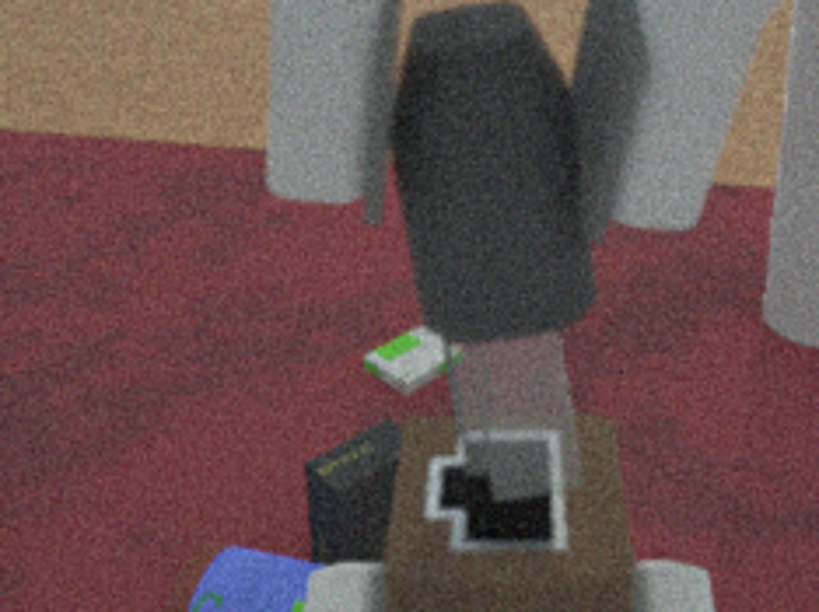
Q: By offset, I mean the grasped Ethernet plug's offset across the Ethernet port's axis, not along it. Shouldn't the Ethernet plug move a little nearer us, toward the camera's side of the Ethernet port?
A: No

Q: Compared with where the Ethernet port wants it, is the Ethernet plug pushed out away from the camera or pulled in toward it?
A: Pulled in

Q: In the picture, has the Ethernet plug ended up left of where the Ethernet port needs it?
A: No

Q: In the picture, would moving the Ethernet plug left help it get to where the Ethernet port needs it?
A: Yes

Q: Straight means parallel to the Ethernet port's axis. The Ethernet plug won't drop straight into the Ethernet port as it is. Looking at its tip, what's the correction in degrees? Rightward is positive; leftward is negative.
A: -8°
